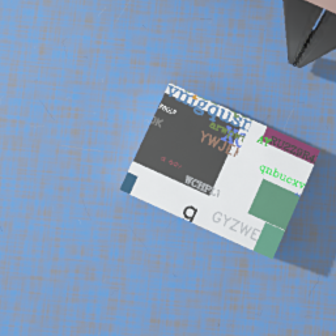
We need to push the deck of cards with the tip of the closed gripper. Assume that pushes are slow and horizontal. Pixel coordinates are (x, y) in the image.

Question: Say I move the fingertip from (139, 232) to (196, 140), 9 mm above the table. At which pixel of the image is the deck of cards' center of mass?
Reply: (220, 171)

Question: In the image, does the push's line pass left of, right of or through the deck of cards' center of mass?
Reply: Left of it

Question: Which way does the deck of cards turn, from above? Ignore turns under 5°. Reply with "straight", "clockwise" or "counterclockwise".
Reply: clockwise
